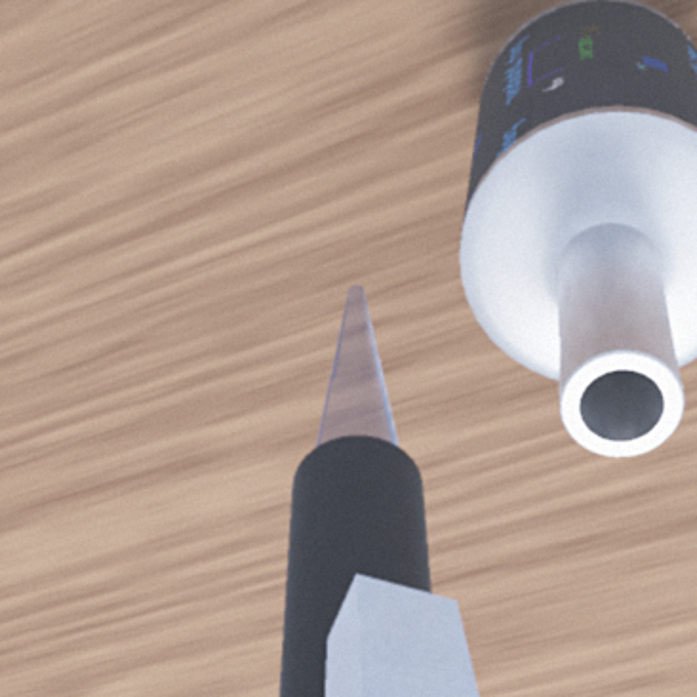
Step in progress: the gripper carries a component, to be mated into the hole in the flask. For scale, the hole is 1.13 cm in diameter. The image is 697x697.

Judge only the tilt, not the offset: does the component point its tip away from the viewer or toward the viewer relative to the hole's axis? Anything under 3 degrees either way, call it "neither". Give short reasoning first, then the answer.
If it were straight, the component would be seen about 26° from end-on
It's seen about 27° from end-on
Its tail end leans 27 - 26 = 1° away from the viewer, so its tip points toward the viewer
So: neither

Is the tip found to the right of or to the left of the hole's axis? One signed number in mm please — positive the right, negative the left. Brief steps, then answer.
Tip at x=355, y=291, hole at x=621, y=406
Gap along the axis ≈ 0.3 mm
Pushed straight in, it lands at x=356, y=290
Its miss has a component of 273.5 px to the left
Scale that way ≈ 7.7 px/mm
Offset = 273.5 / 7.7 = 35.5 mm
So: -35.5

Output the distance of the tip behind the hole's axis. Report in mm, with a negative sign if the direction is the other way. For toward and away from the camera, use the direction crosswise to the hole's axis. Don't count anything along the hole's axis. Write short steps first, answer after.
Tip at x=355, y=291, hole at x=621, y=406
Gap along the axis ≈ 0.3 mm
Pushed straight in, it lands at x=356, y=290
Its miss has a component of 97.5 px toward the viewer
Scale that way ≈ 6.83 px/mm
Offset = 97.5 / 6.83 = 14.3 mm
So: -14.3
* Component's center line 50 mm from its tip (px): x=358, y=529
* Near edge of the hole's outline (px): x=627, y=368
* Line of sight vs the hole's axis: 30 degrees
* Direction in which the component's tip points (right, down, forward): [0.00, -0.58, 0.82]
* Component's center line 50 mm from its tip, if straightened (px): x=292, y=512
